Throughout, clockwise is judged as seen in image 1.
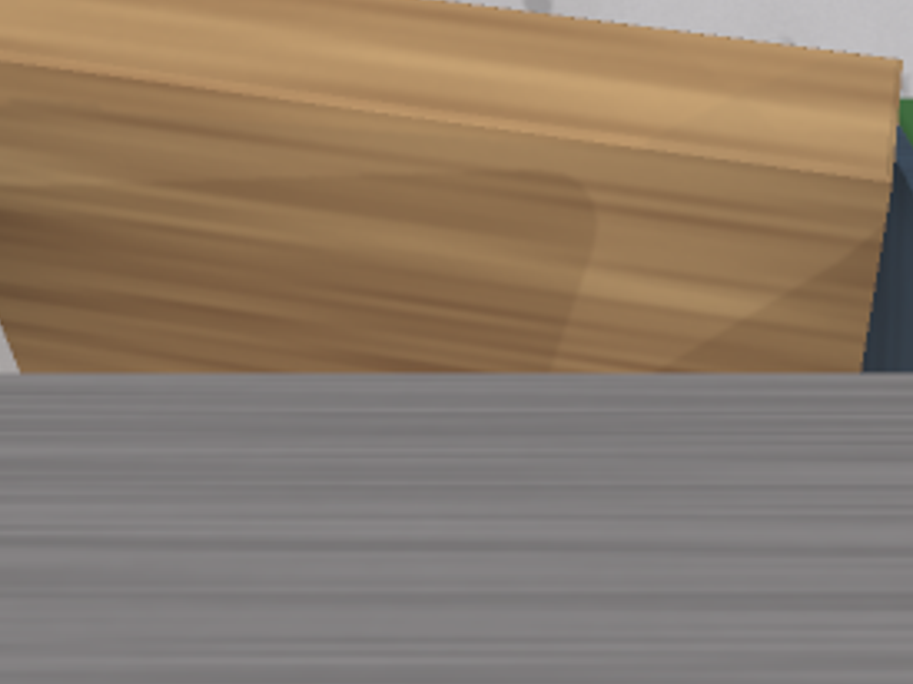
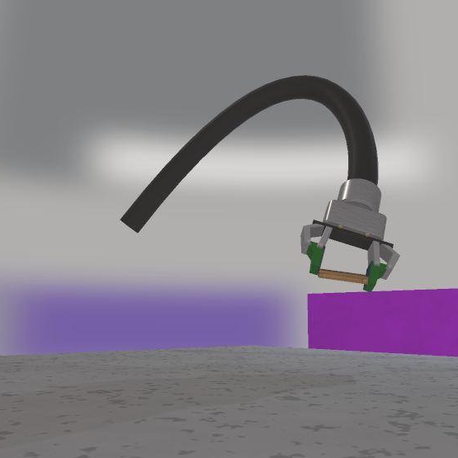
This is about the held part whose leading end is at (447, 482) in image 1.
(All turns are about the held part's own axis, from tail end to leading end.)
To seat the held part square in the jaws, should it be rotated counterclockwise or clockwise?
Counterclockwise
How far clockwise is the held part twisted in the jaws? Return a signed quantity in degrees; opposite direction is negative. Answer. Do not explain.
+10
